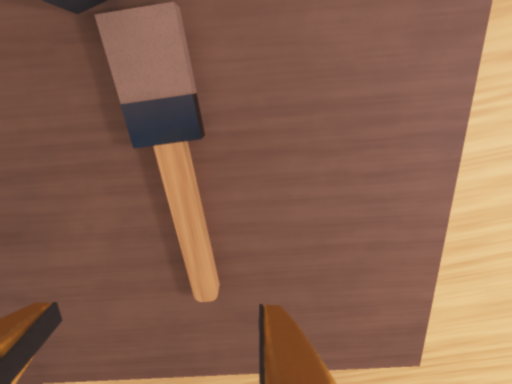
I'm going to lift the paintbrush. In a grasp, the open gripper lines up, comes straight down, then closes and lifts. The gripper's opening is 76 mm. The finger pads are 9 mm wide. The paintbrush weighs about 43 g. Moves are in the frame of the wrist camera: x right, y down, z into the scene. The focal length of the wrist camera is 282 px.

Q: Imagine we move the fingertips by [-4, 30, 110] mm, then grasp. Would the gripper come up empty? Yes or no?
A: No
